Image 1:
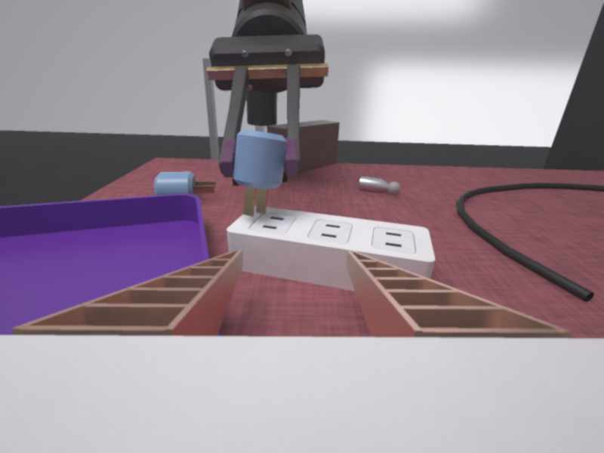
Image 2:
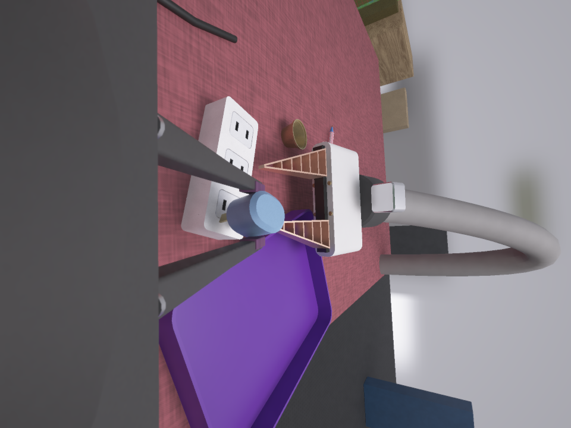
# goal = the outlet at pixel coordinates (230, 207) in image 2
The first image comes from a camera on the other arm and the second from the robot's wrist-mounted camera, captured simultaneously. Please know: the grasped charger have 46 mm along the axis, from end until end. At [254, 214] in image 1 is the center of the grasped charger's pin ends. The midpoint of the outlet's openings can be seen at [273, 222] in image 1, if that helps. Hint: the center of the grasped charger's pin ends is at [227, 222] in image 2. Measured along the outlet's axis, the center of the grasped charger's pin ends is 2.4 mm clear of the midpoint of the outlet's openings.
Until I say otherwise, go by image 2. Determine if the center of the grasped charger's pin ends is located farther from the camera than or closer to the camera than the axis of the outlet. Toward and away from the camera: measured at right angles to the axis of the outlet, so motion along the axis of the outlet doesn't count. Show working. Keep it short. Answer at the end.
Image 2: tip at [227, 222], outlet at [230, 207]
Image 1: tip at [254, 214], outlet at [273, 222]
Let g be the gap along the axis, d the offset away from image 2's camera, and s the offset downward in image 2
s ≈ 11.0 mm
In image 2 it looks -2.9 mm out along the axis: 0.73 g + 0.68 d - 0.03 s = -2.9
In image 1 it looks 4.7 mm out along the axis: 0.91 g - 0.41 d = 4.7
Solving: g = 2.3 mm, d = -6.3 mm
Final answer: closer
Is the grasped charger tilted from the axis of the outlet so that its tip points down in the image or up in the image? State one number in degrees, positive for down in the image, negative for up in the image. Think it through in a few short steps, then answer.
Tip at [227, 222]
30 mm back along its center line: [254, 215]
If it were straight, that would be at [260, 220]
The difference has a component of 5.5 px up in the image
At about 1.5 px/mm, that's 5.5 / 1.5 = 3.7 mm
Its tail end leans asin(3.7 / 30) = 7° that way, so its tip points down in the image
Final answer: 7
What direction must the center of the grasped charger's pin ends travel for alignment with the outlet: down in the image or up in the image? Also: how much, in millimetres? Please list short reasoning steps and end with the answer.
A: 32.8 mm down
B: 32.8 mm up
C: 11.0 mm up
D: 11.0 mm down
Tip at [227, 222], outlet at [230, 207]
Gap along the axis ≈ 2.4 mm
Pushed straight in, it lands at [225, 222]
Its miss has a component of 14.7 px down in the image
Scale that way ≈ 1.34 px/mm
Offset = 14.7 / 1.34 = 11.0 mm
Final answer: C
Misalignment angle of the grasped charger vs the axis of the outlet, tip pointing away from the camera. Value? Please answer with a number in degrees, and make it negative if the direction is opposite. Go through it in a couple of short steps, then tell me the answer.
If it were straight, the grasped charger would be seen about 46° from end-on
It's seen about 35° from end-on
Its tail end leans 46 - 35 = 11° closer to the camera, so its tip points farther from the camera
Final answer: 11
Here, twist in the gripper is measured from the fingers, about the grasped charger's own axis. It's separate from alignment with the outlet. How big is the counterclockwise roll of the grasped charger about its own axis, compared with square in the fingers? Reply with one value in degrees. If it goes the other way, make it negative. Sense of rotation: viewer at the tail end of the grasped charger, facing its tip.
-27
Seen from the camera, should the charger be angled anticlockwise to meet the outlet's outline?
Yes
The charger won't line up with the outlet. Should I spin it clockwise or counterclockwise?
Spin it 13° counterclockwise.
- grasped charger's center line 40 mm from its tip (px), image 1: [262, 144]
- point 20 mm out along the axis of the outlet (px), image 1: [273, 189]
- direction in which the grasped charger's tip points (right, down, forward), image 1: [-0.14, 0.96, 0.24]
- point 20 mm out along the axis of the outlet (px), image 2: [251, 205]
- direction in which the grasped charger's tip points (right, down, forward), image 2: [-0.74, 0.17, 0.65]
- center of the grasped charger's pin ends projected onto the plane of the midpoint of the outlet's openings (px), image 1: [254, 218]
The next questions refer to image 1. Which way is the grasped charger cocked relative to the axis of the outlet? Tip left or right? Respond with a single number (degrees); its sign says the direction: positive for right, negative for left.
-7
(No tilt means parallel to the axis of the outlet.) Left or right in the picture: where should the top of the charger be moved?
Left
